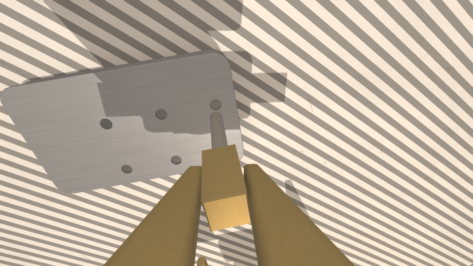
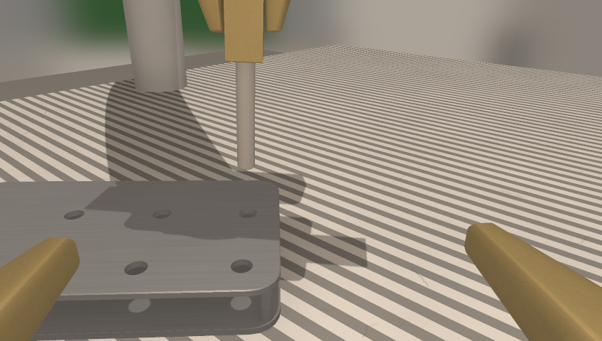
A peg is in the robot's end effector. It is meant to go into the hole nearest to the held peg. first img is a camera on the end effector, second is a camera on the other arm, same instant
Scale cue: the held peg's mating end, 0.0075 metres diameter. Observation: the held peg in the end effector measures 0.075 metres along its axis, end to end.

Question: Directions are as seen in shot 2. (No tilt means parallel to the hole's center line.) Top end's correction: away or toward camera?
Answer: away

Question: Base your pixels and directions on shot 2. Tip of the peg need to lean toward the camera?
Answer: Yes

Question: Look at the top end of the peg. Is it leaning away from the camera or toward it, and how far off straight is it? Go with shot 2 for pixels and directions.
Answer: Toward the camera, 2.6 degrees
